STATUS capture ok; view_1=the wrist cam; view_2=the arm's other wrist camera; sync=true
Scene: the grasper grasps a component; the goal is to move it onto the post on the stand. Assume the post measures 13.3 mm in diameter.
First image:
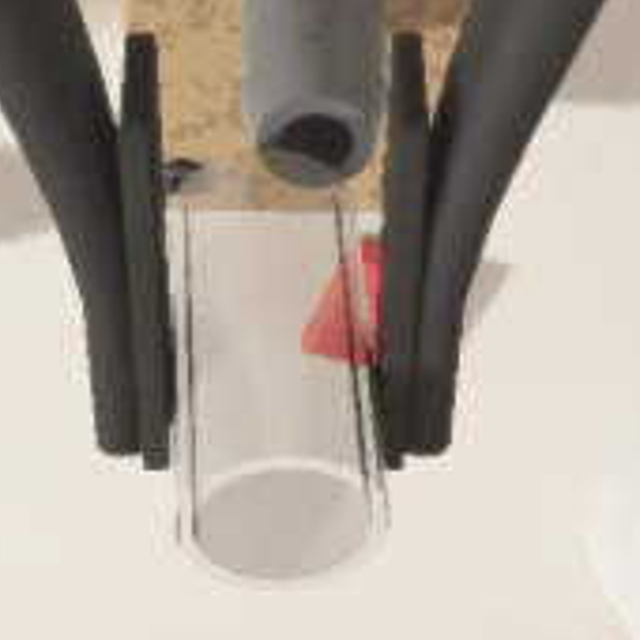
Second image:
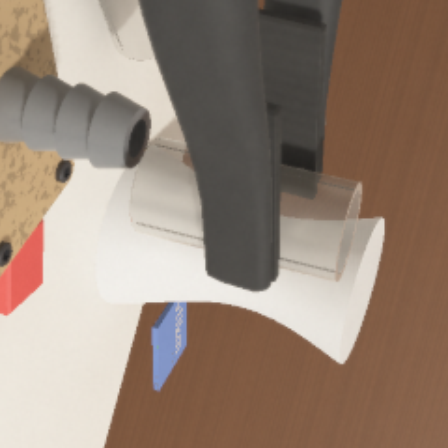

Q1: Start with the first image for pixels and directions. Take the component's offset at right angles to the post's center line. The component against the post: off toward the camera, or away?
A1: away
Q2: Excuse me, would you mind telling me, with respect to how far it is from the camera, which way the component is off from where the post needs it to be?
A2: Too far from the camera
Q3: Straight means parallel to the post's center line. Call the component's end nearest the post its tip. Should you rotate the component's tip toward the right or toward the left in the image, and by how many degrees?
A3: Toward the right, 3°
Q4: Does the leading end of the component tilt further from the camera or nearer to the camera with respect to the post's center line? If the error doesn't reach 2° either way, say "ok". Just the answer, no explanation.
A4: ok
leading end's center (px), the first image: (262, 217)
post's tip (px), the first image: (315, 143)
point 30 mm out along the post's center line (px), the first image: (321, 400)
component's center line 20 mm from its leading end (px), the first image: (273, 386)
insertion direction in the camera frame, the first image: [-0.01, -0.74, 0.68]
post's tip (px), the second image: (137, 138)
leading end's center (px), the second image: (149, 184)
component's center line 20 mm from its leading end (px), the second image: (263, 212)
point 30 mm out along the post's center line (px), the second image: (308, 184)
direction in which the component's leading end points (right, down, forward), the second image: [-0.95, -0.22, 0.19]
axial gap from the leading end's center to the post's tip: 3.8 mm
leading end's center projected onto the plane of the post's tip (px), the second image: (128, 179)
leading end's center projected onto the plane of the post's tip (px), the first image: (262, 188)
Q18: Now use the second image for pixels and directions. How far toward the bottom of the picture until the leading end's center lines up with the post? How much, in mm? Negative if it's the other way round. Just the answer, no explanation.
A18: -7.0
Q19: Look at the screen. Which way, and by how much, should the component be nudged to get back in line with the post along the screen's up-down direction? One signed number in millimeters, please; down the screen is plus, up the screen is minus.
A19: -7.0 mm
